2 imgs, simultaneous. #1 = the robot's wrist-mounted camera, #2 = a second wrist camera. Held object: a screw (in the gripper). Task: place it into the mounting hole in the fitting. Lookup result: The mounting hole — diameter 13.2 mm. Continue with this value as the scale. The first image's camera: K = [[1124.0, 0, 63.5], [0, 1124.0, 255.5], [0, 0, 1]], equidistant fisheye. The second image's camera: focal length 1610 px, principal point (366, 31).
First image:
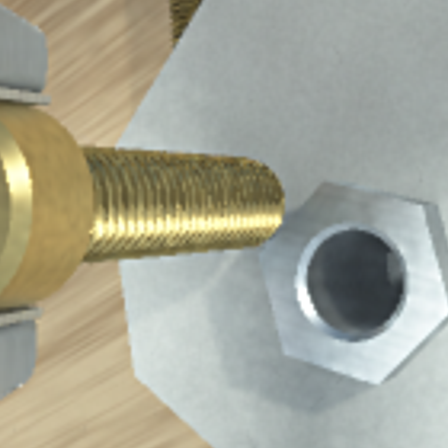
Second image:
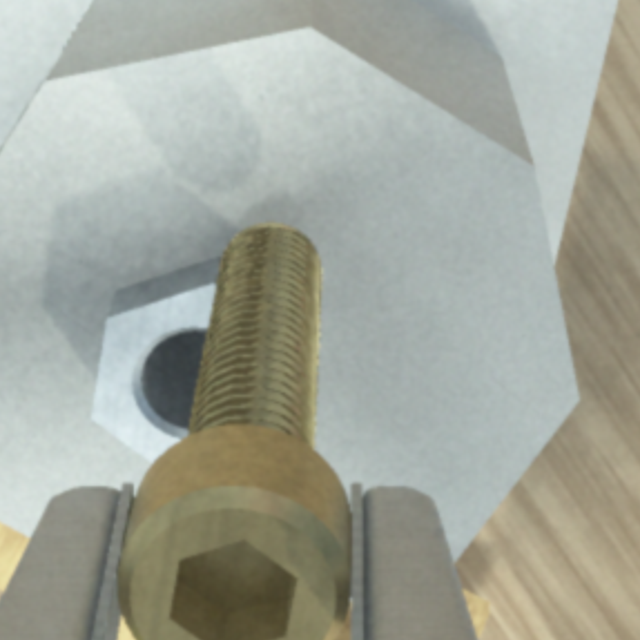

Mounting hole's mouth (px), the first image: (351, 282)
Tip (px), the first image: (245, 202)
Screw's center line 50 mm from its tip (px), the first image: (16, 205)
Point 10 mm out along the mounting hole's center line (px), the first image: (323, 287)
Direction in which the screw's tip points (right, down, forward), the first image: [0.56, -0.04, 0.83]
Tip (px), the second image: (271, 267)
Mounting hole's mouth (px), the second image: (195, 384)
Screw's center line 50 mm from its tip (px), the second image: (242, 514)
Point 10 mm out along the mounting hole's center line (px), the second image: (187, 428)
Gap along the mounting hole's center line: 0.1 mm
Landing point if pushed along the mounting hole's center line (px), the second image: (271, 266)
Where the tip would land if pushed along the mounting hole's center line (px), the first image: (246, 202)
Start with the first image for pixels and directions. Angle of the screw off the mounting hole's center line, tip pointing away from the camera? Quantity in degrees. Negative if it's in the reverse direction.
0
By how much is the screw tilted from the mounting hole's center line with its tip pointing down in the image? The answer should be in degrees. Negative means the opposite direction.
0
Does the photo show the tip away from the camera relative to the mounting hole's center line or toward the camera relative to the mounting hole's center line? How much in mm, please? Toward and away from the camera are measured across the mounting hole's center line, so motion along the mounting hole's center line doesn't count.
Away, 13.6 mm
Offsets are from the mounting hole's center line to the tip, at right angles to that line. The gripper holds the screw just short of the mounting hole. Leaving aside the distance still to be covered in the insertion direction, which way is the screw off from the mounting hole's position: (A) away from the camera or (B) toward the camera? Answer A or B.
A
